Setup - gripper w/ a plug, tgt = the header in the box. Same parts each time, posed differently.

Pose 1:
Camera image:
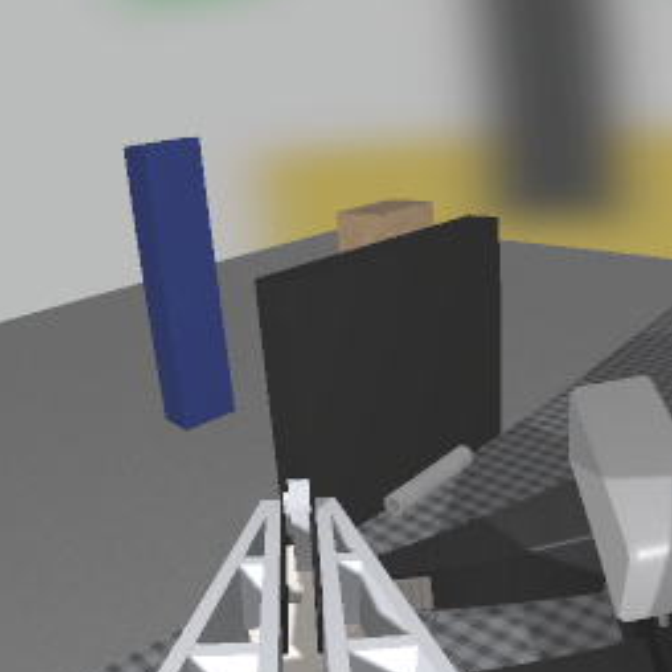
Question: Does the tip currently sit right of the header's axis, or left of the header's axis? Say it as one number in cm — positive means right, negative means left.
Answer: 0.39
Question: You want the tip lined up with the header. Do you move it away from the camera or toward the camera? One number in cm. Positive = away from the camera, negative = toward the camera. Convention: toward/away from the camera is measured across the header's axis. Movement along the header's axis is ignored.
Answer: -0.13
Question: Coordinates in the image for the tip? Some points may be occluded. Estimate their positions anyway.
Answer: (304, 561)
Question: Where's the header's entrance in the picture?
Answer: (293, 591)
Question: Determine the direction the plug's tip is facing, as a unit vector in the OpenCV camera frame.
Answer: [0.10, 0.84, 0.53]

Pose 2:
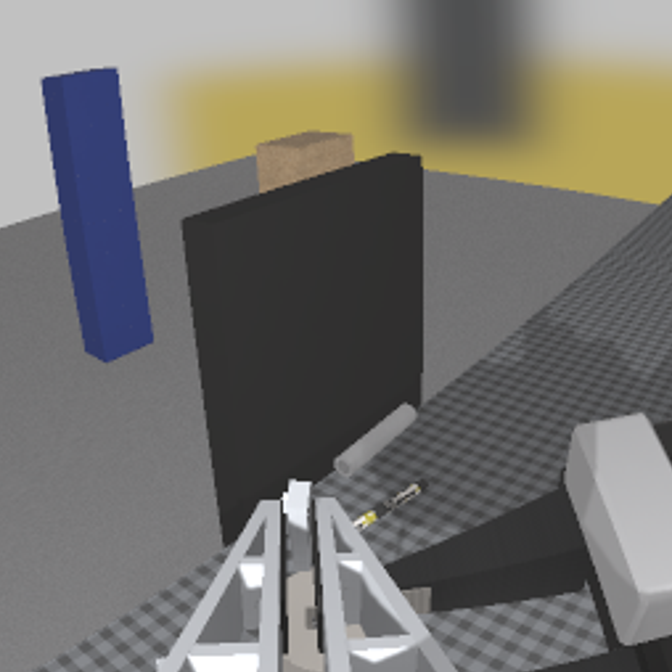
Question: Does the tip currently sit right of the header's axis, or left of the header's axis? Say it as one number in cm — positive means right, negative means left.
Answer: -0.27
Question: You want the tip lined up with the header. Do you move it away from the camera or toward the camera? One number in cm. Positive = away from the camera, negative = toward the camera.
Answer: -0.32
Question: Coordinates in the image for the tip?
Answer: (303, 561)
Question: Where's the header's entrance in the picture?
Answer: (314, 617)
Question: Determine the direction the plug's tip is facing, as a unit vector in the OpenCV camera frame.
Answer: [0.10, 0.83, 0.55]

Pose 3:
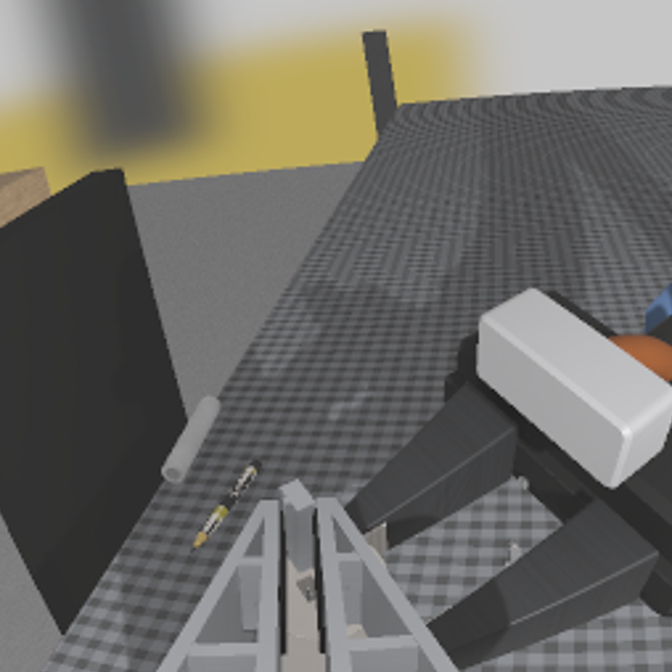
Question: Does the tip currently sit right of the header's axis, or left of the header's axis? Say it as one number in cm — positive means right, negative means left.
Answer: -0.23
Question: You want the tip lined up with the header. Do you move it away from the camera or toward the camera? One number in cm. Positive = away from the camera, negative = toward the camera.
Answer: -0.35
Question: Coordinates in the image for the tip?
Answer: (300, 561)
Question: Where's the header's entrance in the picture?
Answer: (309, 588)
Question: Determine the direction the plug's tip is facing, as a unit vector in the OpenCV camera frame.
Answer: [0.07, 0.83, 0.56]

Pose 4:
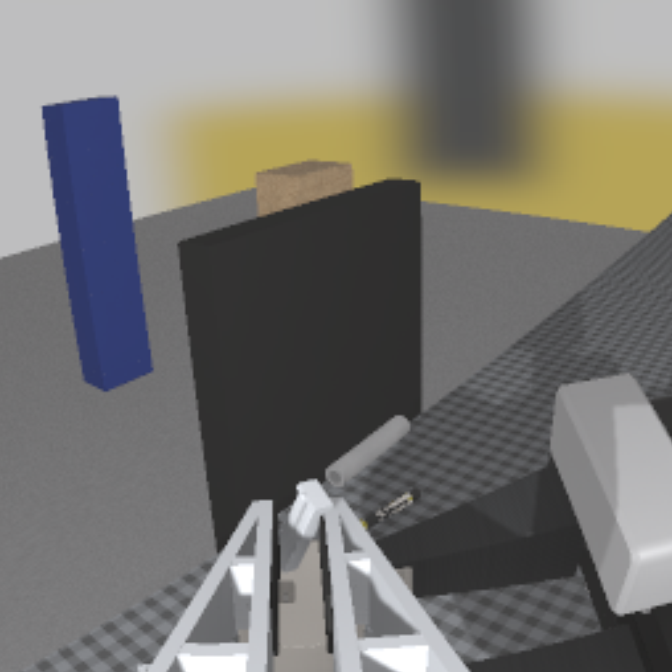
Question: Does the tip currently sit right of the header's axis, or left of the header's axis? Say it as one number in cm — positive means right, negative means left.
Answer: 0.03
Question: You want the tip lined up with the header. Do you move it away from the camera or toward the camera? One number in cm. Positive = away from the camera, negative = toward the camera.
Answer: -0.28
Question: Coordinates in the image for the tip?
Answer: (284, 561)
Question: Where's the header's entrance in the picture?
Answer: (285, 592)
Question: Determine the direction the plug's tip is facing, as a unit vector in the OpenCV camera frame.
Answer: [-0.23, 0.82, 0.52]
